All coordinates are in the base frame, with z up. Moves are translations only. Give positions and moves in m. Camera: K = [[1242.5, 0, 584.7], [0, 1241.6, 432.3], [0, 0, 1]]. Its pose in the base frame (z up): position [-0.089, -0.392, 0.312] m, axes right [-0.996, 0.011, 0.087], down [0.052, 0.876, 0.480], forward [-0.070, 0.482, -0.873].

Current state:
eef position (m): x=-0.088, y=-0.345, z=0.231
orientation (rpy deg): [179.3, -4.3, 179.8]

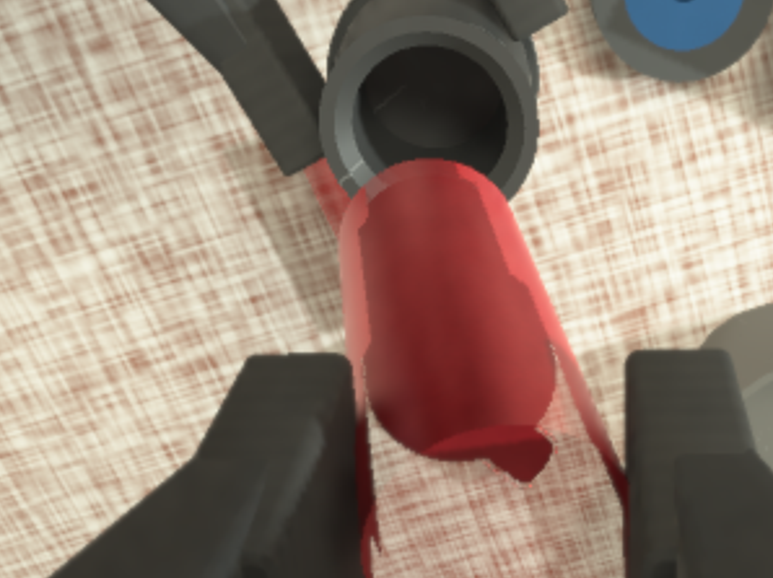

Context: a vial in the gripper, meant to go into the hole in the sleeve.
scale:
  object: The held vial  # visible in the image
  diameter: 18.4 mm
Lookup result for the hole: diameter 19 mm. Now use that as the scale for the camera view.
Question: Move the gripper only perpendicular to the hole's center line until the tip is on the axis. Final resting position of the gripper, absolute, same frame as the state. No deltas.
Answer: x=-0.088, y=-0.349, z=0.231
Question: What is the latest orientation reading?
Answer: [179.3, -4.3, 179.8]
